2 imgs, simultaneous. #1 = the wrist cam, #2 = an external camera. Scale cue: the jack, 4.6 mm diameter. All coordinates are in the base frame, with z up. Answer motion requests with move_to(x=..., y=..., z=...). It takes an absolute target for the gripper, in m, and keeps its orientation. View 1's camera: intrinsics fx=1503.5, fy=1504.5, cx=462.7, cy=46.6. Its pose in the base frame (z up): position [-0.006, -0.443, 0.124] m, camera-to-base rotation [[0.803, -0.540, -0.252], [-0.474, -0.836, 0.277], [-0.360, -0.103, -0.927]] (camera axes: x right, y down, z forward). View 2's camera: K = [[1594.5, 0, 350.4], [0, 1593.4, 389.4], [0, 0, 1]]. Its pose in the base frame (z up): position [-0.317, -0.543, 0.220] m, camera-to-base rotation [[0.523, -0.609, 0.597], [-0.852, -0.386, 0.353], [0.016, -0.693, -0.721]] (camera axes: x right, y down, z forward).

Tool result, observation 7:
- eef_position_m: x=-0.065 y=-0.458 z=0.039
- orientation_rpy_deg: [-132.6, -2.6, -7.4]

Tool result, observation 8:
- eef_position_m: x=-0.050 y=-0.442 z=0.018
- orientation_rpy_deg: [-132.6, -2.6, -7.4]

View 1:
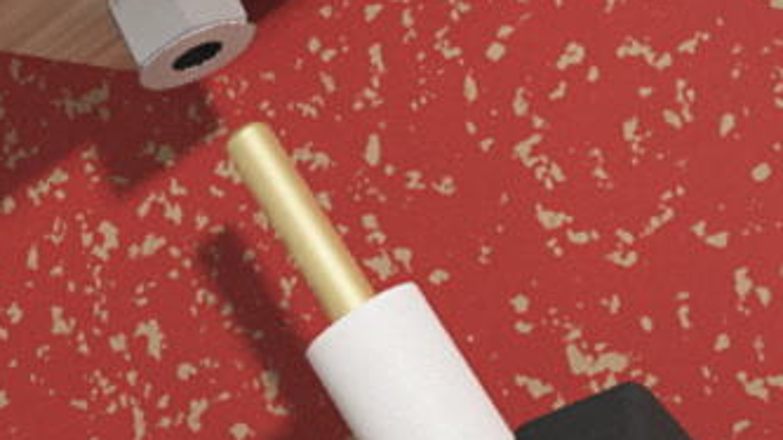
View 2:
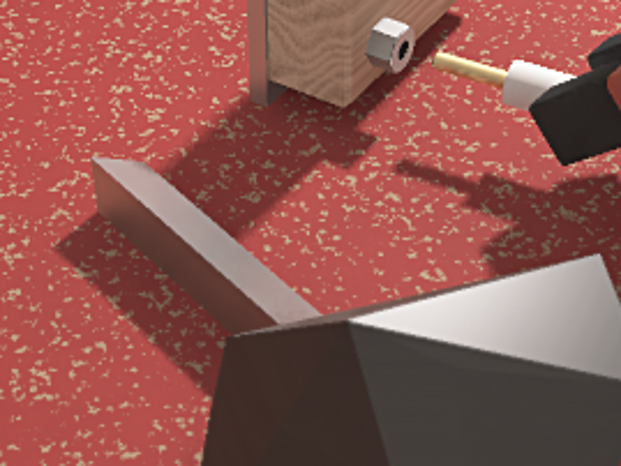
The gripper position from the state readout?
x=-0.050 y=-0.442 z=0.018
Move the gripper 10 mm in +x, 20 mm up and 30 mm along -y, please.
move_to(x=-0.040, y=-0.472, z=0.038)
